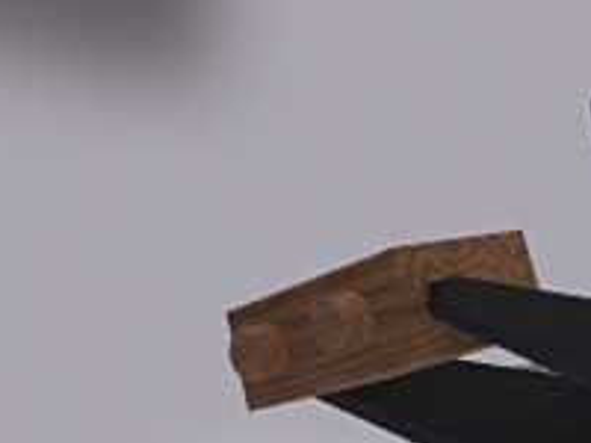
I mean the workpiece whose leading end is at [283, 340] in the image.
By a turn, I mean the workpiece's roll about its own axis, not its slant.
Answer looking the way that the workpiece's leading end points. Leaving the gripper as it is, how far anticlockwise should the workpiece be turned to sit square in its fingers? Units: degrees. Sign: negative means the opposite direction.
4

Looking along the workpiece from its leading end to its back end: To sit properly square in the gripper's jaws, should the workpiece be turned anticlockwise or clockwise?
Clockwise

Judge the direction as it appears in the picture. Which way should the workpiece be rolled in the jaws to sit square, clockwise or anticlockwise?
Clockwise
